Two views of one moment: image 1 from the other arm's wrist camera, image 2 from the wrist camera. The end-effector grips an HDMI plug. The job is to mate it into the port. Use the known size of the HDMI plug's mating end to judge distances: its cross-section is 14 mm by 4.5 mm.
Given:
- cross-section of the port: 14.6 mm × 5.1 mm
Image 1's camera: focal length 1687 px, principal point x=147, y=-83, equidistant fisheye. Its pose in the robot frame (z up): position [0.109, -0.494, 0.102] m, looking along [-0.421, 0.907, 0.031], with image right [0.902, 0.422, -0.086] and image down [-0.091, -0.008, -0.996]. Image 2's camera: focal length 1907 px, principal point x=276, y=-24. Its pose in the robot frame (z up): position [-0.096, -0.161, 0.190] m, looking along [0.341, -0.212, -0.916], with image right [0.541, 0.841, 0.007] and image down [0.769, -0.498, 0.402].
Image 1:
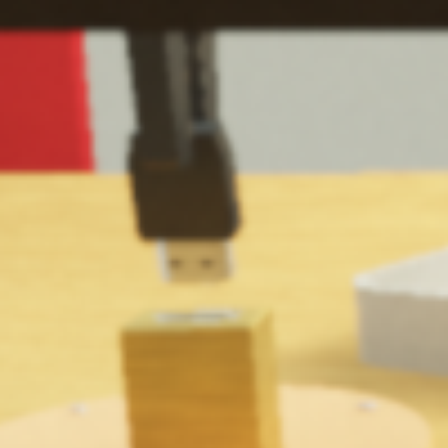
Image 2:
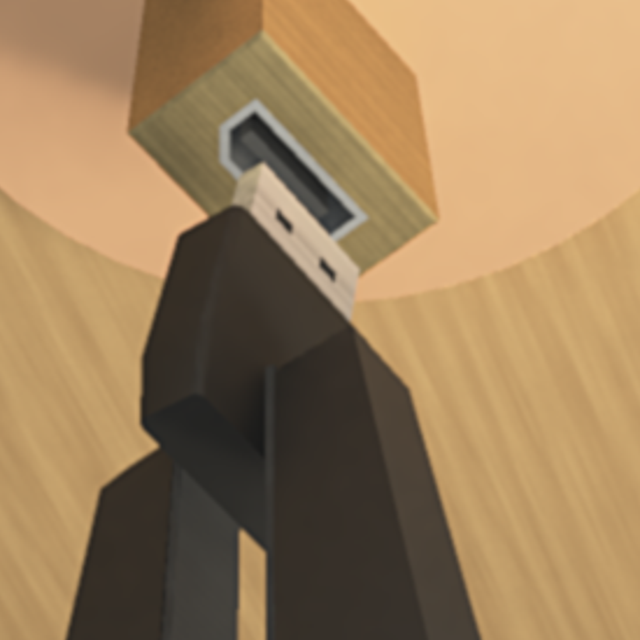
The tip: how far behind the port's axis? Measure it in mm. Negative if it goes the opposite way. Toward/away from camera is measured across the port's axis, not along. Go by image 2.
1
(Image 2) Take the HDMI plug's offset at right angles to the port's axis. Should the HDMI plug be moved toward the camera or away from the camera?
toward the camera
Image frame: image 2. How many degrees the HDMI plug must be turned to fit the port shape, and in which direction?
2° counterclockwise
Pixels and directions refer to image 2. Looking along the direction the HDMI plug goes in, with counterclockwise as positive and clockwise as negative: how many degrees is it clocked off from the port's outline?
-2°
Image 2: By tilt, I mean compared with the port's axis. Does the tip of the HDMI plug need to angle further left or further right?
Further left
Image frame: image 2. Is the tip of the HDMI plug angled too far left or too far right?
Too far right
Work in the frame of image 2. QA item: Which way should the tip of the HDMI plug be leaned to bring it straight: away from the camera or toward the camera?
The tip should be leaned 8° away from the camera.
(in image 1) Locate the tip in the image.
x=197, y=279
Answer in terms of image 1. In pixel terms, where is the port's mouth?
x=195, y=316
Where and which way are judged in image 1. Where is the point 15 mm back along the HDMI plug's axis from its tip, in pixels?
x=186, y=206
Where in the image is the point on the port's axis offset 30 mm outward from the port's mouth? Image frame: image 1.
x=182, y=160
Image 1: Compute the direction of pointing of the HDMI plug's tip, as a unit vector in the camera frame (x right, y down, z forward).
[0.14, 0.98, 0.17]
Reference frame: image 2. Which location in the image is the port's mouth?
x=285, y=179
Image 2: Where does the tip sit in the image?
x=292, y=225
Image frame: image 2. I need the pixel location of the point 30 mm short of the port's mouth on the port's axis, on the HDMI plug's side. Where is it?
x=289, y=372
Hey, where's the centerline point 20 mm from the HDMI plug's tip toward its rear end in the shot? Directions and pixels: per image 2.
x=257, y=382
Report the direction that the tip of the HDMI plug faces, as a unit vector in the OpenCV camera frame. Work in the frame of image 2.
[0.15, -0.52, 0.84]
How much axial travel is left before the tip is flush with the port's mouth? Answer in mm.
7 mm
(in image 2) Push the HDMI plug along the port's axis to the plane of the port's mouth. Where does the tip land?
x=291, y=185
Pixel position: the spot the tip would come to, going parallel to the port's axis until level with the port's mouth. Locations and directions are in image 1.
x=200, y=316
